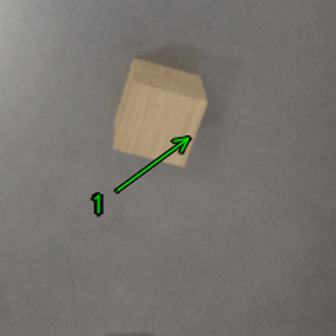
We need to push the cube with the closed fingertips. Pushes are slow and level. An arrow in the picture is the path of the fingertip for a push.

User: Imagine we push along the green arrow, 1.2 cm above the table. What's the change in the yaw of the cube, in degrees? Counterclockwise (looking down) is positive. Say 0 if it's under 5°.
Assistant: 34

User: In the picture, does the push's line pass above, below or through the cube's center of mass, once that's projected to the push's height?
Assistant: Below it

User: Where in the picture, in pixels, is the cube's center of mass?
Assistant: (158, 111)

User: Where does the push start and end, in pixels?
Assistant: From (116, 190) to (188, 138)
